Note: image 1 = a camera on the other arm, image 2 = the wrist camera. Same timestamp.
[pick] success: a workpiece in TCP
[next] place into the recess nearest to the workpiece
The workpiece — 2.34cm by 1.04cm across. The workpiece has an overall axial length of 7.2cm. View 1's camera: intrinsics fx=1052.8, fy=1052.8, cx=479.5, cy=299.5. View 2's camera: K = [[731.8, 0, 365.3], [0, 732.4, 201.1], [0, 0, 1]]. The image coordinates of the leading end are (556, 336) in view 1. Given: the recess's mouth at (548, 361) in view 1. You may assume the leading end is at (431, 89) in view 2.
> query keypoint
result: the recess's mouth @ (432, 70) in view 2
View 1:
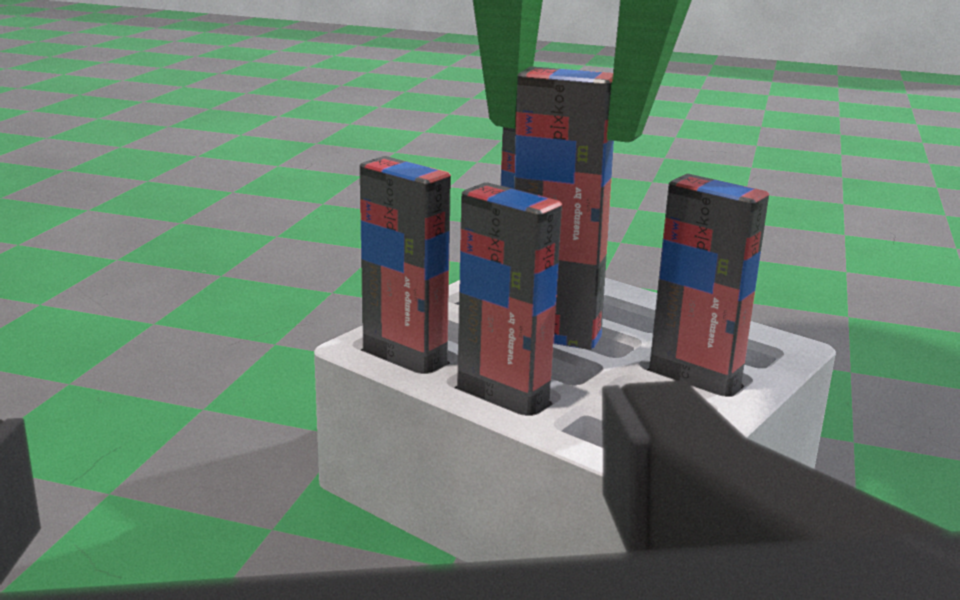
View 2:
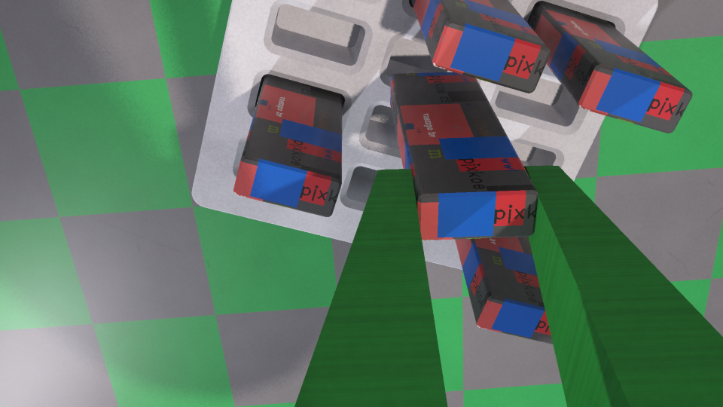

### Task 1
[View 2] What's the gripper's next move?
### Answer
Roll the workpiece 18° clockwise, as seen from its tail end. Shift the workpiece 1.9 mm right and 3.3 mm closer to the camera. Then slide it straight in.
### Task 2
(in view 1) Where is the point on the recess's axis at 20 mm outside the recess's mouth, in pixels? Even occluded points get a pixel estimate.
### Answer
(552, 293)
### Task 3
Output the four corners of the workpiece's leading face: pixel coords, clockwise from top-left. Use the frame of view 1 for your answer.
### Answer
(522, 324), (599, 336), (591, 350), (512, 337)
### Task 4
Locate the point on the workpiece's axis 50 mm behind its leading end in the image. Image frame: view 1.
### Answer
(564, 158)
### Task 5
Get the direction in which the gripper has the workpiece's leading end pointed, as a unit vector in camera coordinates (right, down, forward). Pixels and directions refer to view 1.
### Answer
[-0.01, 0.92, 0.40]
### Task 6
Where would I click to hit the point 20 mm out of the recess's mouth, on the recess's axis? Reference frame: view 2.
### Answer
(440, 94)
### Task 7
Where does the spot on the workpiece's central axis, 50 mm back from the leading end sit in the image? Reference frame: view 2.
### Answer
(460, 168)
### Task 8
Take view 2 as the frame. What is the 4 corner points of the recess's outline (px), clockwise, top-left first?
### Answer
(397, 38), (481, 62), (466, 100), (384, 77)
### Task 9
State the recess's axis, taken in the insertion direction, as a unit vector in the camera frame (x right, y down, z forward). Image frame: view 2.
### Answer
[-0.03, -0.48, 0.88]
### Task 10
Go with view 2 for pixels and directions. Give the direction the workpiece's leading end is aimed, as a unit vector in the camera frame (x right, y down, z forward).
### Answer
[-0.05, -0.48, 0.88]
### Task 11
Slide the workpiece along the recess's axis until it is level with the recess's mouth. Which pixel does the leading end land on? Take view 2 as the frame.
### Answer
(429, 82)
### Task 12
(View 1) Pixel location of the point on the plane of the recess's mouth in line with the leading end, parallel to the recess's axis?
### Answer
(554, 355)
